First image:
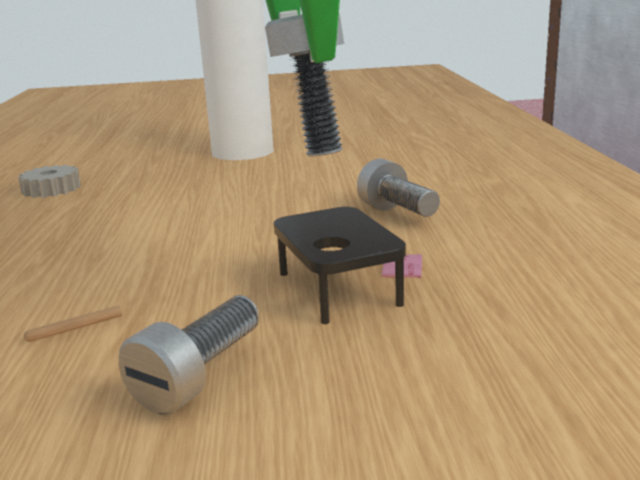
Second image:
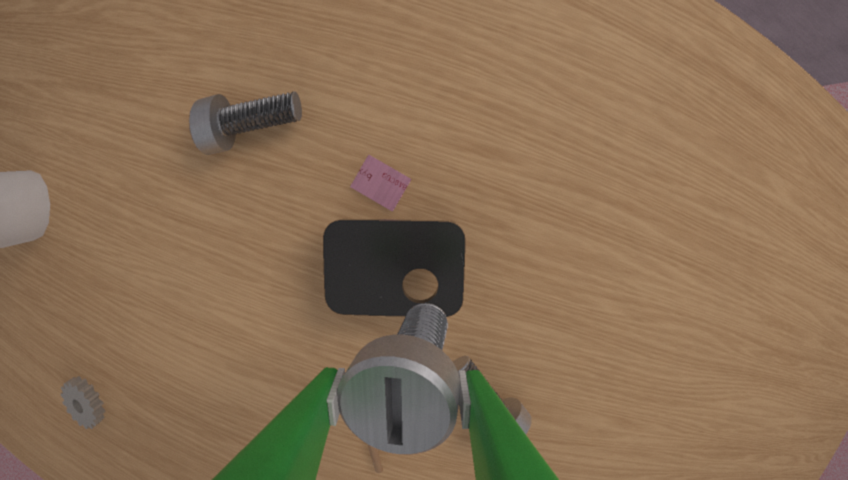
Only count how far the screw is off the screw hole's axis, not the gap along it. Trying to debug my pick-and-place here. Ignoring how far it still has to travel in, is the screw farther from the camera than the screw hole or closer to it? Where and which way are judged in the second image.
Farther
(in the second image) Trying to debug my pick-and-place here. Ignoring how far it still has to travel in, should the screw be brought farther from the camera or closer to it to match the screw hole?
Closer
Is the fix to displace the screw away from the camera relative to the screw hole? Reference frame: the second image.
No
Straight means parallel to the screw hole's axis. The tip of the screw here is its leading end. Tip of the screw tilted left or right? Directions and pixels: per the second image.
Right
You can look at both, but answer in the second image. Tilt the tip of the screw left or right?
Left
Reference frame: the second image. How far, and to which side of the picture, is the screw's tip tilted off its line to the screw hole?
9° to the right
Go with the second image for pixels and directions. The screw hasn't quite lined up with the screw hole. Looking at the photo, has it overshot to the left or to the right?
It has overshot to the right.
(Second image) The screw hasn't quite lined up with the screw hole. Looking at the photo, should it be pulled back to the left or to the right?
It should be pulled back to the left.
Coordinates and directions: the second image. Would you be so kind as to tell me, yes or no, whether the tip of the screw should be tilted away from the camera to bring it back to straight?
Yes
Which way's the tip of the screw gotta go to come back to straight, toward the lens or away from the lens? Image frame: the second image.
Away
